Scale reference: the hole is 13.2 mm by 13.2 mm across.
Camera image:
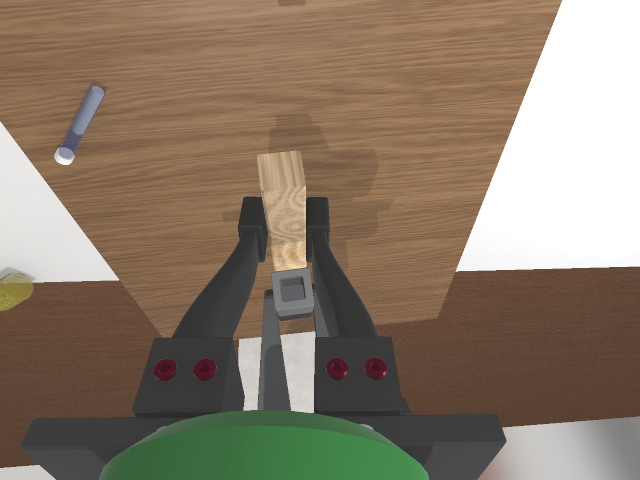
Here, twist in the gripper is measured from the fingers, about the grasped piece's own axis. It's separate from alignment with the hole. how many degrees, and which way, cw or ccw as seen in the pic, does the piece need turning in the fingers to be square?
8° cw
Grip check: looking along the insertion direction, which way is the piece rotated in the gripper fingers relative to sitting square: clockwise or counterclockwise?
Counterclockwise
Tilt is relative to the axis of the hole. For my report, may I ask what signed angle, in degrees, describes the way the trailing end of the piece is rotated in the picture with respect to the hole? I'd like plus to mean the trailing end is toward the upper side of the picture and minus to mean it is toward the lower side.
+11°
